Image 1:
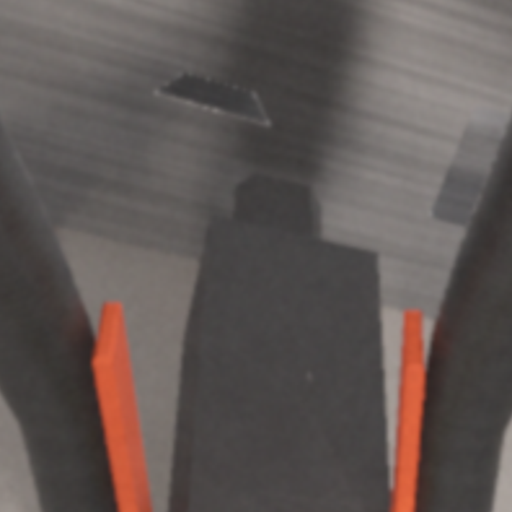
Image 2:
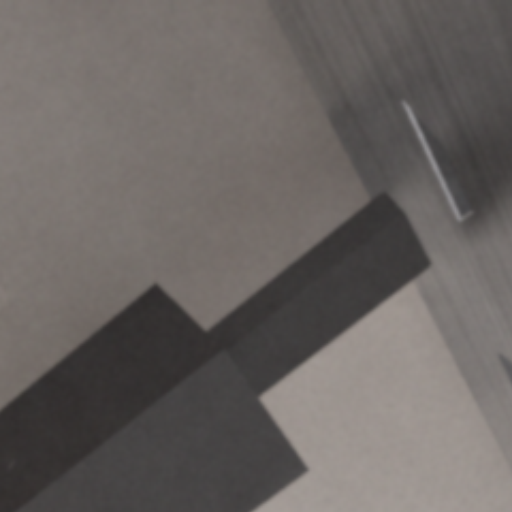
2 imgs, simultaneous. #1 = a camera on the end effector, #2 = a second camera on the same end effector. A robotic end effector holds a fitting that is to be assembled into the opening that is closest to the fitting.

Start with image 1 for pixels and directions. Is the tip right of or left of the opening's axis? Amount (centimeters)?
Right, 0.6 cm
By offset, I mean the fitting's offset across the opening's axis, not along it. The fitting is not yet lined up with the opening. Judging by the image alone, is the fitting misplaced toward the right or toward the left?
Toward the right
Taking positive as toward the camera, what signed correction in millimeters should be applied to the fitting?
+7 mm
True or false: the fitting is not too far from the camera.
False
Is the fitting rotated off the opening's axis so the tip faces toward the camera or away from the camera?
Away
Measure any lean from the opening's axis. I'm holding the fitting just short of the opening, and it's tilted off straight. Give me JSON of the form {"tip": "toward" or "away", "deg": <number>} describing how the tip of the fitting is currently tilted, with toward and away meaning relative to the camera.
{"tip": "away", "deg": 2}
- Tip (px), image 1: (280, 186)
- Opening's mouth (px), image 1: (215, 96)
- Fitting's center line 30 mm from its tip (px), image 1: (275, 431)
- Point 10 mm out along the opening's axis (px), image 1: (208, 169)
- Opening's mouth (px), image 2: (444, 170)
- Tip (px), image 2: (412, 234)
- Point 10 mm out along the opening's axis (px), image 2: (299, 279)
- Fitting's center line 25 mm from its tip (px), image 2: (114, 465)
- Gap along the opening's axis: 0.2 cm
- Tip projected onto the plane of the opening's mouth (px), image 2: (432, 219)
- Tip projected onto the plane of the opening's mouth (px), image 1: (281, 176)
